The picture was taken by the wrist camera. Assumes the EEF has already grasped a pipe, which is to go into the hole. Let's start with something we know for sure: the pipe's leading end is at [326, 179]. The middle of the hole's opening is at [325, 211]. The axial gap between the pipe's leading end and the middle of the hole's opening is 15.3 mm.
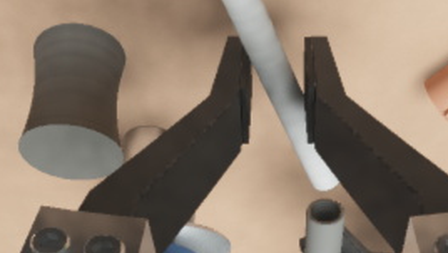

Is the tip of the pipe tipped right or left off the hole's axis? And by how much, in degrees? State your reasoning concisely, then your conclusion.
Tip at [326, 179]
50 mm back along its center line: [259, 37]
If it were straight, that would be at [335, 24]
The difference has a component of 75.2 px left
At about 4.41 px/mm, that's 75.2 / 4.41 = 17.1 mm
Its back end leans asin(17.1 / 50) = 20° that way, so its tip points right
Final answer: right, 20°

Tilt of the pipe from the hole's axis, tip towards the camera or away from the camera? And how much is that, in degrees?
away, 3°

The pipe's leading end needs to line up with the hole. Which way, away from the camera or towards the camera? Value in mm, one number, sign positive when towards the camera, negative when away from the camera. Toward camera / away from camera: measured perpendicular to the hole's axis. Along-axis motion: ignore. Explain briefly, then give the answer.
Tip at [326, 179], hole at [325, 211]
Gap along the axis ≈ 15.3 mm
Pushed straight in, it lands at [324, 214]
Its miss has a component of 3.1 px towards the camera
Scale that way ≈ 2.49 px/mm
Offset = 3.1 / 2.49 = 1.2 mm
Final answer: -1.2
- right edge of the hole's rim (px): [340, 212]
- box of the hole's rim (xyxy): [310, 200, 340, 222]
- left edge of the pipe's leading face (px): [312, 181]
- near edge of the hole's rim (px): [324, 222]
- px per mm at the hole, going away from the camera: 2.5
